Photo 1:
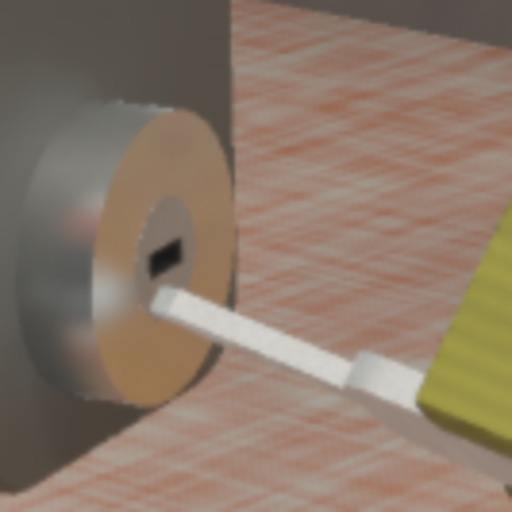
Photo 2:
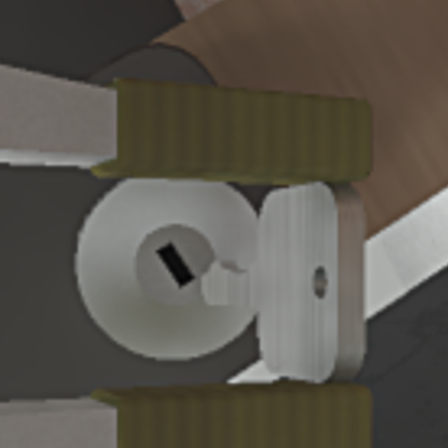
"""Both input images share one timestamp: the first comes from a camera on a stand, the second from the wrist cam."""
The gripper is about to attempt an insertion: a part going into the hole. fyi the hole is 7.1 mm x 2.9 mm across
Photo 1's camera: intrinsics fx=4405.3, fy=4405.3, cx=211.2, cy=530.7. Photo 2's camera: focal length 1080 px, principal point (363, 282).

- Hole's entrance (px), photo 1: (165, 258)
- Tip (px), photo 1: (159, 300)
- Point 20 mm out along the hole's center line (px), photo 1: (341, 282)
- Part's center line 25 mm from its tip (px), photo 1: (371, 390)
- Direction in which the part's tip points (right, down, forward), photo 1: [-0.85, -0.38, 0.38]
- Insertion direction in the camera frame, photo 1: [-0.88, -0.15, 0.45]
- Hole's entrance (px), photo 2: (175, 264)
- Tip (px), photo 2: (208, 282)
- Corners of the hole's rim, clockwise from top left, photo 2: (155, 251), (171, 241), (195, 278), (180, 288)
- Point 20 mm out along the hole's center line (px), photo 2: (189, 278)
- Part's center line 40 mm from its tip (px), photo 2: (317, 282)
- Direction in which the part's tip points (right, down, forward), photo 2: [-0.47, 0.00, 0.88]
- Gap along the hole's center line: 1.9 mm
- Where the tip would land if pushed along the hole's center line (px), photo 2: (207, 281)
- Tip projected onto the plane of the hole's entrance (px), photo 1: (142, 297)

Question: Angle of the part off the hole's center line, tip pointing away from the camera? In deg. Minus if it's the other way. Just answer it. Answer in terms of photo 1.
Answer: -3

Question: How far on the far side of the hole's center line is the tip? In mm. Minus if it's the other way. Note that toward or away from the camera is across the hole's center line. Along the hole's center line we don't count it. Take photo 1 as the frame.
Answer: -3.7

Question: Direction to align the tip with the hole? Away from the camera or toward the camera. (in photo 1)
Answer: Away

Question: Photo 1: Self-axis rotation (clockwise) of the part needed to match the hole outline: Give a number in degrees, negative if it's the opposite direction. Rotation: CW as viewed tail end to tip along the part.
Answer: -34
